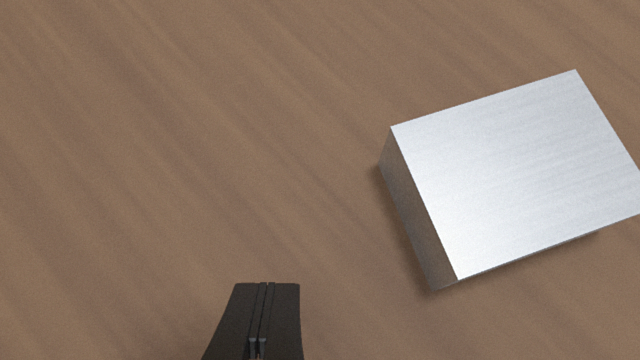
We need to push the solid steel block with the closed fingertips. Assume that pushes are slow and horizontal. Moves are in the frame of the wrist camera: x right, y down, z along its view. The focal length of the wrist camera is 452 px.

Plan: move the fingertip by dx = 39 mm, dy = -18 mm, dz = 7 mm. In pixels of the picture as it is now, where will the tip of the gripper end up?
[436, 207]

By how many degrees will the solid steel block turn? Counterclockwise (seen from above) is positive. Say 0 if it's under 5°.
0

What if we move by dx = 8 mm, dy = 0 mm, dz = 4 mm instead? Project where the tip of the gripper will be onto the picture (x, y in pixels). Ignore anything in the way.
[306, 286]

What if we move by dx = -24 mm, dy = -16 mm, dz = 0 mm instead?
[161, 218]

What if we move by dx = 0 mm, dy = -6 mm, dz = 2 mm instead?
[269, 261]
